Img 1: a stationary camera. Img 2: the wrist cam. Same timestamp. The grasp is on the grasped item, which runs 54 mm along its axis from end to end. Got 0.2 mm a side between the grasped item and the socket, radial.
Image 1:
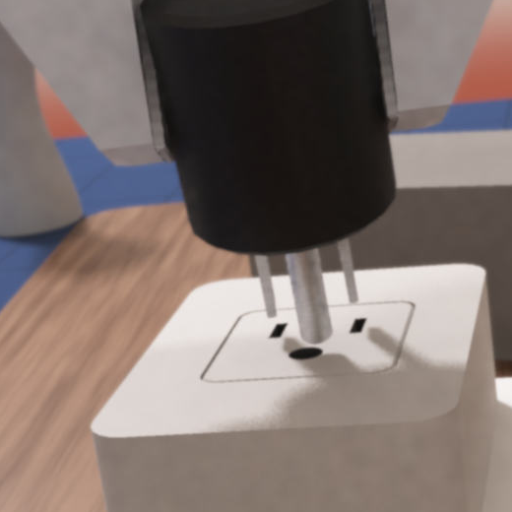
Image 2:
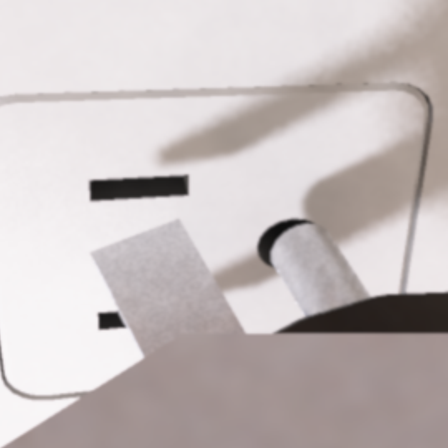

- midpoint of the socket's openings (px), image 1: [312, 339]
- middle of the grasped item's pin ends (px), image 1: [314, 317]
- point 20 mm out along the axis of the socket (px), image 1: [295, 213]
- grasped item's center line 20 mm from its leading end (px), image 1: [292, 200]
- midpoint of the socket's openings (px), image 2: [212, 250]
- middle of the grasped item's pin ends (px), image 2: [224, 273]
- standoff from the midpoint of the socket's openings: 3.5 mm
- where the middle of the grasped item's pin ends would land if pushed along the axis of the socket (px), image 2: [215, 242]
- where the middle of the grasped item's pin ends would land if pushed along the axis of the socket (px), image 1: [317, 339]
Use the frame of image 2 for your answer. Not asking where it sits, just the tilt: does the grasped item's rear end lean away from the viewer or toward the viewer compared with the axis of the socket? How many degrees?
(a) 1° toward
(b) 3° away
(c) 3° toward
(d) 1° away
b
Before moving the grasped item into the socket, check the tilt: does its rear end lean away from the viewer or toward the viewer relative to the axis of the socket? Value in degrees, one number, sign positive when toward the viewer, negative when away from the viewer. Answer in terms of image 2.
-3
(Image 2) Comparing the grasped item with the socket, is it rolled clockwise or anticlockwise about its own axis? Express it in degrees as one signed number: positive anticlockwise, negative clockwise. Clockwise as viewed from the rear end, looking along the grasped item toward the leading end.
13
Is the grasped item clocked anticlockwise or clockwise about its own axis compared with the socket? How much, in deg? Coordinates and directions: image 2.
13° anticlockwise
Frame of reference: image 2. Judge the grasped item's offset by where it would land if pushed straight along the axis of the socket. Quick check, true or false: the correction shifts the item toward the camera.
False
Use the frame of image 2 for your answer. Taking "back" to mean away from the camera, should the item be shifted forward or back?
back
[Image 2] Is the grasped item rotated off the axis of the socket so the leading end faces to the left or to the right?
left
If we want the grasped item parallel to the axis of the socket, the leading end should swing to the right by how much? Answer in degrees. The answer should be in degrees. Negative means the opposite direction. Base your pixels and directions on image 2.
11
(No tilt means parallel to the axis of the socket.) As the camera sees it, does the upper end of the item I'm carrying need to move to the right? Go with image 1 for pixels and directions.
Yes
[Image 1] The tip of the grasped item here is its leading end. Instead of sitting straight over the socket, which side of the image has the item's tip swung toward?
Right
